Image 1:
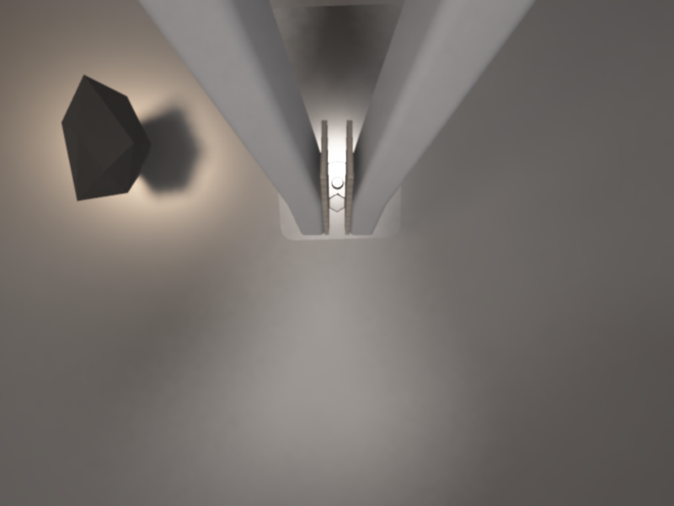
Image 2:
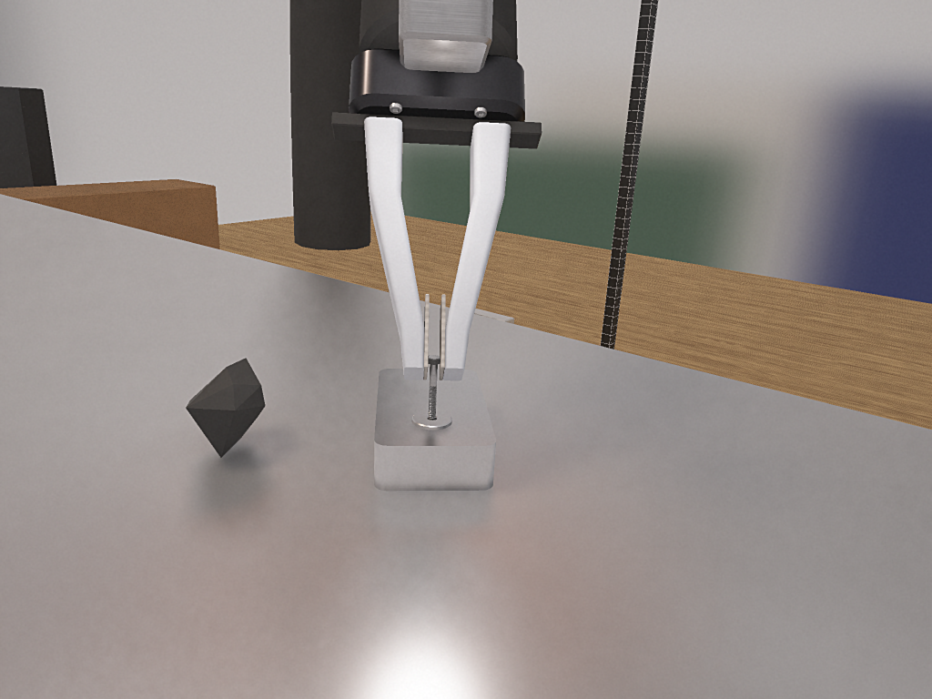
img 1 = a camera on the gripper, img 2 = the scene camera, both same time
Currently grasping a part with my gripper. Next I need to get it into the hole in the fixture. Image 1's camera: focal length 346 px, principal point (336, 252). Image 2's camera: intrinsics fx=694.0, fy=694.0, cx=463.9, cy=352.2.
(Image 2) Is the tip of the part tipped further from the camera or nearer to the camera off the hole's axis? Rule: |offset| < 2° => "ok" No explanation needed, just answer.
ok

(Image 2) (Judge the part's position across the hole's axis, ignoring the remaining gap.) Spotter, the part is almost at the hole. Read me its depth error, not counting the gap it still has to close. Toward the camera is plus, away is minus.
+4.6 mm

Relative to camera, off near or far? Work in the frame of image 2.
Near

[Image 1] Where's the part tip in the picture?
(336, 196)

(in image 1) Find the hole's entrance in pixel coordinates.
(337, 183)

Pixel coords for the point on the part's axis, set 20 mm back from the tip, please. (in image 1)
(336, 201)

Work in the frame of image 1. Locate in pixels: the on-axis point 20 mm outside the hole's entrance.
(337, 185)

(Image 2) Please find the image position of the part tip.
(432, 416)

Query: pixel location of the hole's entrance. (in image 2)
(432, 417)

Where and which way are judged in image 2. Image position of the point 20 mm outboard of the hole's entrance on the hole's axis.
(433, 369)

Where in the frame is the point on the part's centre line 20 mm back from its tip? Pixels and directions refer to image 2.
(433, 367)

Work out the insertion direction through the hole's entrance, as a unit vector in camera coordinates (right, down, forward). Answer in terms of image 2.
[-0.05, 0.94, 0.33]

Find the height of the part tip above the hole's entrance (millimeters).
2.4 mm

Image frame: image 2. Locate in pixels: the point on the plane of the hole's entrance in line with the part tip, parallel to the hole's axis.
(431, 422)

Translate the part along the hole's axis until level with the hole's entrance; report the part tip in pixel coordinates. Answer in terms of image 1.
(336, 196)

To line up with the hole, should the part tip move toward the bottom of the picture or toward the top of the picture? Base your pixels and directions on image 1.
up

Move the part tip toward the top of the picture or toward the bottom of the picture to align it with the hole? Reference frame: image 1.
up
